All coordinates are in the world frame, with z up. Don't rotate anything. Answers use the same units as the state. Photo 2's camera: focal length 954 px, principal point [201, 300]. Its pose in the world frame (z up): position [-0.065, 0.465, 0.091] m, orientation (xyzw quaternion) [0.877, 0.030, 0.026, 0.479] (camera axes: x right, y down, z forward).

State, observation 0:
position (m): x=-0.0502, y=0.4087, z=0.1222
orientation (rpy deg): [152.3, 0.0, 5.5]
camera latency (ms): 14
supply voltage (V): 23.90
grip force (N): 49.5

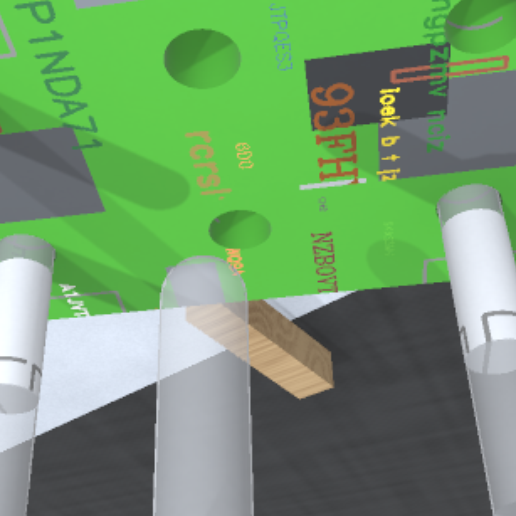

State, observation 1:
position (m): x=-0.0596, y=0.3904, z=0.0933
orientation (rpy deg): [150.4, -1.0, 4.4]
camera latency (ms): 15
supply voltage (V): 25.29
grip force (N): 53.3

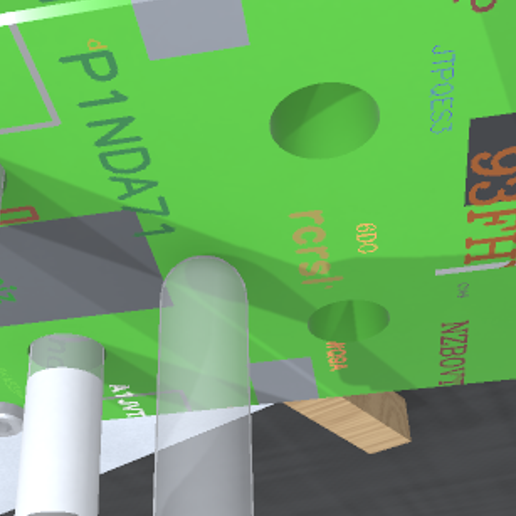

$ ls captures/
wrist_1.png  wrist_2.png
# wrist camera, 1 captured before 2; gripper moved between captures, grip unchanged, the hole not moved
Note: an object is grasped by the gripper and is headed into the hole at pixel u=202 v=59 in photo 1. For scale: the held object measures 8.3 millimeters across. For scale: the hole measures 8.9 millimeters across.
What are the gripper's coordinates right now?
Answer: x=-0.0596, y=0.3904, z=0.0933
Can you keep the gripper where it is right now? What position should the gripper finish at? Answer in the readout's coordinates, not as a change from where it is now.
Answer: x=-0.0596, y=0.3904, z=0.0933
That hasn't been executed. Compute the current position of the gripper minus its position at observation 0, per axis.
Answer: x=-0.0094, y=-0.0183, z=-0.0289
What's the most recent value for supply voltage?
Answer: 25.29 V
